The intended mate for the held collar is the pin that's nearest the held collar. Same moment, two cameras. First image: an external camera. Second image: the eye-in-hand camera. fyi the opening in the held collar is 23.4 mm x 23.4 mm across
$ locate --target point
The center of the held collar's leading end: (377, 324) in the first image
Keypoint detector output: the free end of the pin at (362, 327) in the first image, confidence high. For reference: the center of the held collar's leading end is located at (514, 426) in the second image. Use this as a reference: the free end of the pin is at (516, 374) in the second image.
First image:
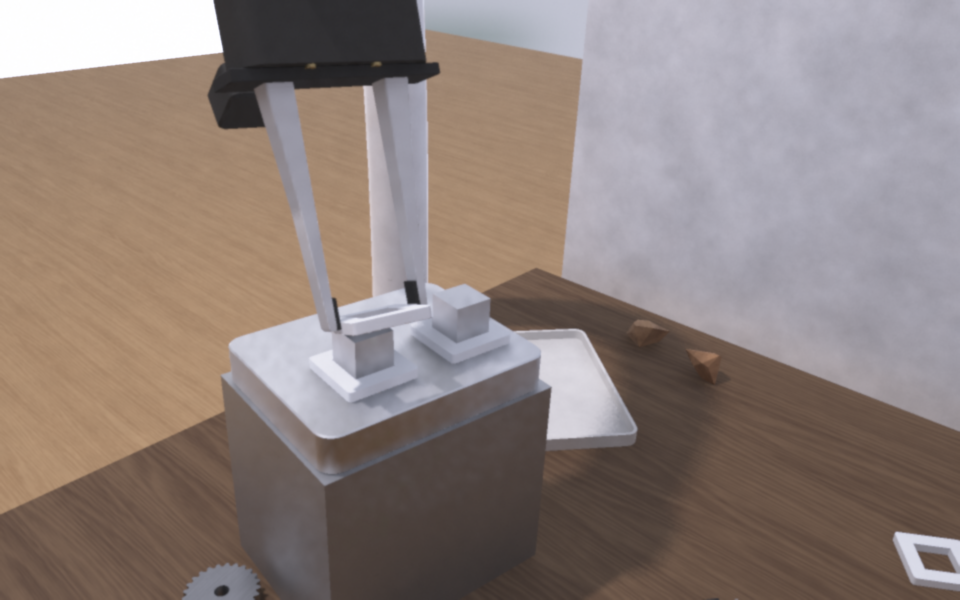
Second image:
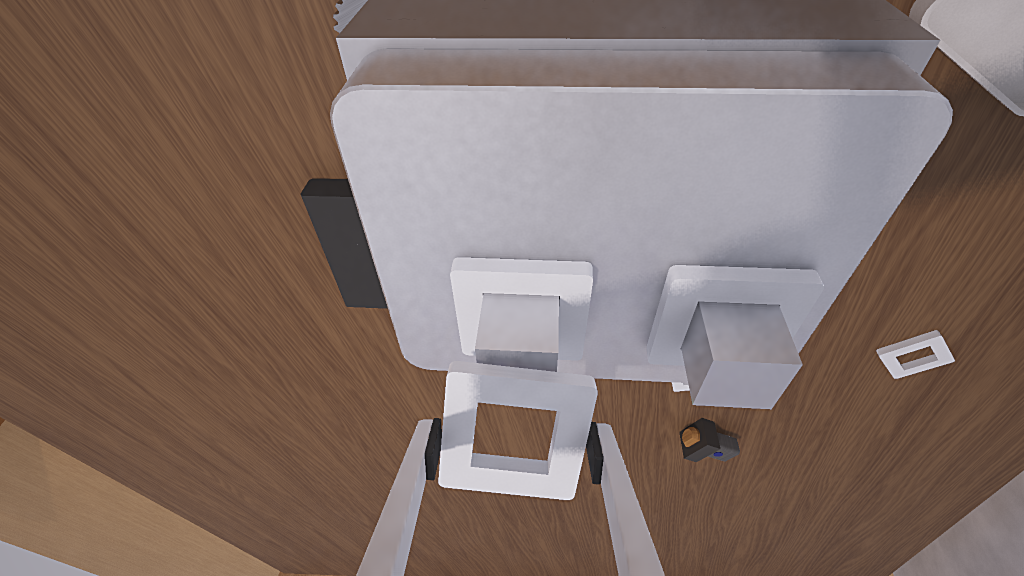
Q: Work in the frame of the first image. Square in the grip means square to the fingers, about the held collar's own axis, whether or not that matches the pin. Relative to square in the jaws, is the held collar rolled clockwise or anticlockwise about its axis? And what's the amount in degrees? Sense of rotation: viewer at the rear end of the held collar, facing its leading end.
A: Clockwise, 6 degrees
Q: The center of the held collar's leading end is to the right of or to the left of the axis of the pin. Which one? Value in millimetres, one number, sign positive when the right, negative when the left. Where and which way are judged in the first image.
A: 7.5
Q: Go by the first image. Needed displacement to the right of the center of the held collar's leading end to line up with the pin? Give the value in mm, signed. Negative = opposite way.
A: -7.5
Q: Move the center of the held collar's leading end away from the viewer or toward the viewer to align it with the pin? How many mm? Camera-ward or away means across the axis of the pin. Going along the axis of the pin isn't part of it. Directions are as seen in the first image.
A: Away, 12.9 mm
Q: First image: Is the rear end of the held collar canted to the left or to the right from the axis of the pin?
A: Left
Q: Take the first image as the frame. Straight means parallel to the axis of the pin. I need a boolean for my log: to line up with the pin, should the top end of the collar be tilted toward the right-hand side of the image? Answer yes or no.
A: yes
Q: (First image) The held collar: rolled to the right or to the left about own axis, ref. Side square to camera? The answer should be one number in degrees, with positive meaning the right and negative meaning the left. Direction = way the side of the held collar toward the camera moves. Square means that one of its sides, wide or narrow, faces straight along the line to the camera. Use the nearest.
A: 22
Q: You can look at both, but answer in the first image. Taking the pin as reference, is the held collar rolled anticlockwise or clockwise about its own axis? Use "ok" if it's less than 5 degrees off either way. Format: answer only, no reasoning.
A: Clockwise
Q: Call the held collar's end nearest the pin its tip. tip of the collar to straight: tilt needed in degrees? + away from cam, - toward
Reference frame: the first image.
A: +22°
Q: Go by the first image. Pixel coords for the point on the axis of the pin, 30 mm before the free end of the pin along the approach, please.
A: (361, 274)
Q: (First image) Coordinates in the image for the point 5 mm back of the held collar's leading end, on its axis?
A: (375, 314)
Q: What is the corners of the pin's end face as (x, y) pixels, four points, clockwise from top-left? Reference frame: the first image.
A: (331, 324), (369, 313), (393, 330), (354, 343)
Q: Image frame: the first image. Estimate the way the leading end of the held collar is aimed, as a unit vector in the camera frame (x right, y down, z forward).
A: [0.16, 0.98, 0.11]
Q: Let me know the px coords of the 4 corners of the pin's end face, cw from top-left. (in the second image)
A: (474, 349), (558, 353), (554, 397), (480, 393)
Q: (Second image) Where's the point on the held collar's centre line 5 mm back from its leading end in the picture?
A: (514, 437)
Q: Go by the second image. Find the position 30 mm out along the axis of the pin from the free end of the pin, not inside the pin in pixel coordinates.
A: (508, 476)
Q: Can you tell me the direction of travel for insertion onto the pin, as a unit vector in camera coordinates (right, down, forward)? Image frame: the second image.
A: [0.08, -0.72, 0.69]
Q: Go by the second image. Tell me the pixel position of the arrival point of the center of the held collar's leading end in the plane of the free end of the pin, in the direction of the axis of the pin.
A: (516, 401)
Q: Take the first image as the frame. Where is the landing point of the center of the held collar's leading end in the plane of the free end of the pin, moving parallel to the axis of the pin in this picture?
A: (377, 339)
